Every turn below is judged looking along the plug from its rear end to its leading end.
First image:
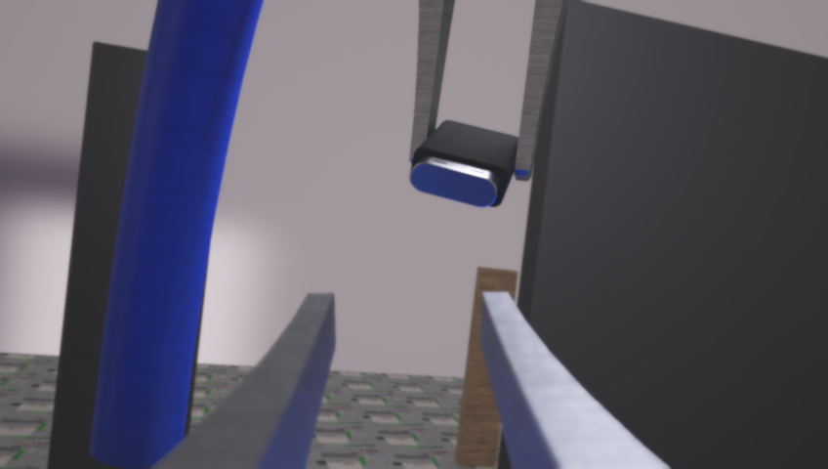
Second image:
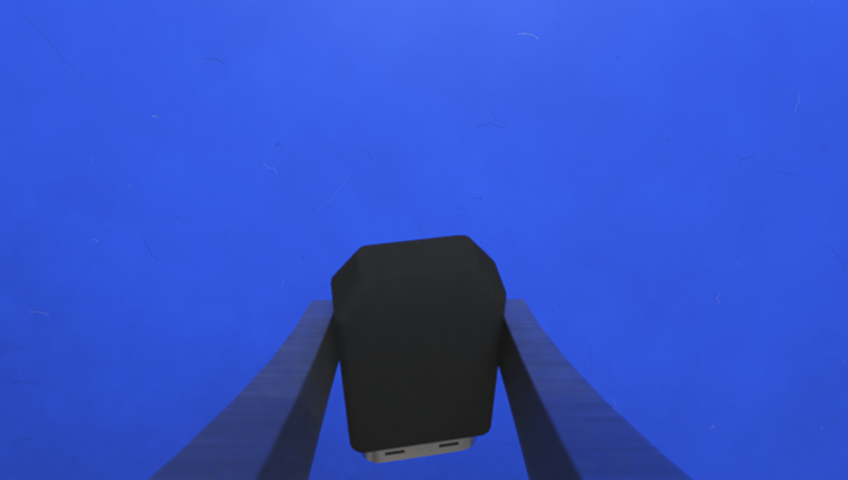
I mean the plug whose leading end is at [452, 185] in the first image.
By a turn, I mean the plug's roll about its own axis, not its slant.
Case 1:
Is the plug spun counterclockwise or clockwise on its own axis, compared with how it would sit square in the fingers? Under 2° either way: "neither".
Counterclockwise
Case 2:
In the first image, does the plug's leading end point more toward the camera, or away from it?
Toward
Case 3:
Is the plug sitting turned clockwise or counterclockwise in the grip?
Counterclockwise
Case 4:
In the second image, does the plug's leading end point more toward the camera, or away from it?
Away
